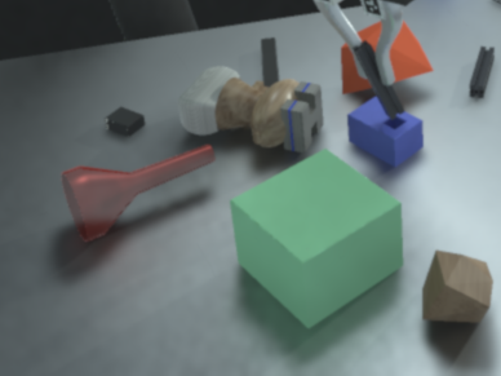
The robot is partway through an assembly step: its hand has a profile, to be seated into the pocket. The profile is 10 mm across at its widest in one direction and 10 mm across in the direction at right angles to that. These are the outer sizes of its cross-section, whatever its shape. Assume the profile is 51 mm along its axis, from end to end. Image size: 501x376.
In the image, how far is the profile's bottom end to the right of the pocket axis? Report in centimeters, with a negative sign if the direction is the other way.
+0.1
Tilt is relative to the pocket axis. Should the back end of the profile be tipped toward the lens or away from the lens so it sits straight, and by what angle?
Toward the lens, 5°
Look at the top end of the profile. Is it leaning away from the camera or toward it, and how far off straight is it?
Away from the camera, 5 degrees
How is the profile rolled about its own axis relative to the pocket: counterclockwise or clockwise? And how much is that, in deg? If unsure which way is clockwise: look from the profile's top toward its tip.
Can't tell exactly from this view: somewhere between 39° clockwise and 7° clockwise. A closer look or another angle would help.
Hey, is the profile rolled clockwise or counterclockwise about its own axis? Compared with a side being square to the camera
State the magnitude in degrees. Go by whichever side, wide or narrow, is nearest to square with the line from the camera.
Unclear from this view: somewhere between 4° clockwise and 28° counterclockwise. I'd look again from closer, or from another side.
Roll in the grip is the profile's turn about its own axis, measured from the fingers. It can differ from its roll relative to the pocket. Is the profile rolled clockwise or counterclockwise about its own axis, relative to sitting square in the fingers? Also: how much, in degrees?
Unclear from this view: probably between 29° clockwise and 4° counterclockwise. I'd look again from closer, or from another side.
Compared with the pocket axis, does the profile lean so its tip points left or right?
Right
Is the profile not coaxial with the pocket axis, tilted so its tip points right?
Yes
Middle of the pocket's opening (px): (394, 121)
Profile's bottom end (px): (395, 113)
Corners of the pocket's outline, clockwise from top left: (382, 122), (393, 114), (406, 121), (394, 128)
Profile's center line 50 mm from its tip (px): (362, 48)
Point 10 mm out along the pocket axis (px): (393, 108)
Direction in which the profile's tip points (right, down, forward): [0.41, 0.84, 0.36]
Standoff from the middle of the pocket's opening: 0.6 cm
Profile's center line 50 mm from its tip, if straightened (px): (393, 45)
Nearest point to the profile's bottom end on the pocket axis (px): (394, 114)
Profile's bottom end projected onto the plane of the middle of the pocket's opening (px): (395, 120)
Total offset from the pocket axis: 0.2 cm
